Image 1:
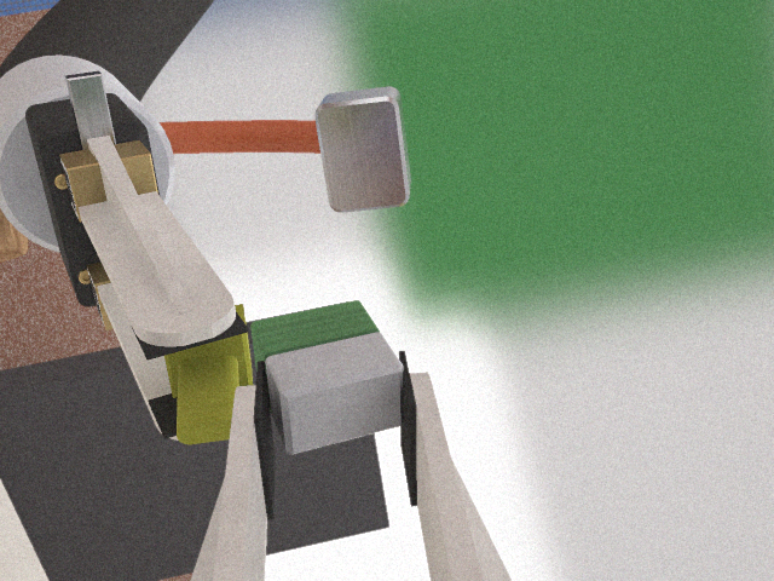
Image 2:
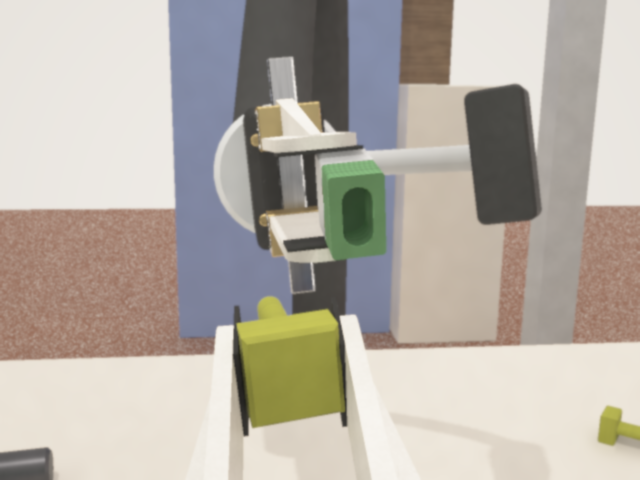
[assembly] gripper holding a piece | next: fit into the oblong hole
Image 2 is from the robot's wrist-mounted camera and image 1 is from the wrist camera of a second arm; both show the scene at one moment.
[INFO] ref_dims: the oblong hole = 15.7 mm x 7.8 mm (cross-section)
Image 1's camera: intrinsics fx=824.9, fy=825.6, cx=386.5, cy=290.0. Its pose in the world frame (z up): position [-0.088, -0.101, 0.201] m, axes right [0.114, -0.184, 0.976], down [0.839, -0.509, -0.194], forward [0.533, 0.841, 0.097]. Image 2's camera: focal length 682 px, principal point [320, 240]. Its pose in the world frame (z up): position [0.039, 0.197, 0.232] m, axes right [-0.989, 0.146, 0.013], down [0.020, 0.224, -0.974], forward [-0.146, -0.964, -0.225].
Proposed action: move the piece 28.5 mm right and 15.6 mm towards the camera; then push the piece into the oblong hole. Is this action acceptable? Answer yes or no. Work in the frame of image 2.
No. Tilt the piece's rear end 7° left and 9° away from the camera, pivoting on its leading end. Then make that move, and slide it straight in.

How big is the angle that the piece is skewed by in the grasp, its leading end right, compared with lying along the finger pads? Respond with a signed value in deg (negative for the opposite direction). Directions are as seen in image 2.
-8

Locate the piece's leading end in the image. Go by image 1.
[209, 435]

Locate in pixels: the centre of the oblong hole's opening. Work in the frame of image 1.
[309, 340]

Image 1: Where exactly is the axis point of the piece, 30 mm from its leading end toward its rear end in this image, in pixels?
[208, 347]

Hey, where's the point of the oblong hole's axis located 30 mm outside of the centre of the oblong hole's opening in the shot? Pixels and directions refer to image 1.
[273, 271]

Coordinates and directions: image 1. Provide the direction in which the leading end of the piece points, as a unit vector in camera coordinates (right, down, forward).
[0.18, 0.57, -0.80]

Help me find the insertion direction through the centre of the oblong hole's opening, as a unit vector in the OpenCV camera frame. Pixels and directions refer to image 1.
[0.35, 0.47, -0.81]

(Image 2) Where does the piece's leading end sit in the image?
[270, 322]

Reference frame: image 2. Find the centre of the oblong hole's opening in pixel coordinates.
[358, 217]

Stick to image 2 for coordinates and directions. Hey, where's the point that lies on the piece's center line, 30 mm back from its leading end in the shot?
[292, 370]

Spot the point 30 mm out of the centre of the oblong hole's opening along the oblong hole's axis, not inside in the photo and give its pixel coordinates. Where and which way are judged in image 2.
[385, 268]

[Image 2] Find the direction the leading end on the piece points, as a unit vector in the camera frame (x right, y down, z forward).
[-0.21, -0.21, 0.95]

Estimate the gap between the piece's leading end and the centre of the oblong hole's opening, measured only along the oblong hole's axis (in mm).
9.1 mm

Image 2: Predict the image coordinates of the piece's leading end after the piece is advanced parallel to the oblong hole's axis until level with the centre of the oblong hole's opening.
[267, 304]

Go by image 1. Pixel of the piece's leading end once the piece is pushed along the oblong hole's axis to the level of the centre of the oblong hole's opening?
[216, 462]

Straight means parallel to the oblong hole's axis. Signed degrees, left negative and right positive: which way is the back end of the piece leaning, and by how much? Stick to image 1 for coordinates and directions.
+11°

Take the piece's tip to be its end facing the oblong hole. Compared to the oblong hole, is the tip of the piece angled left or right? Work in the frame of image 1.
Left.
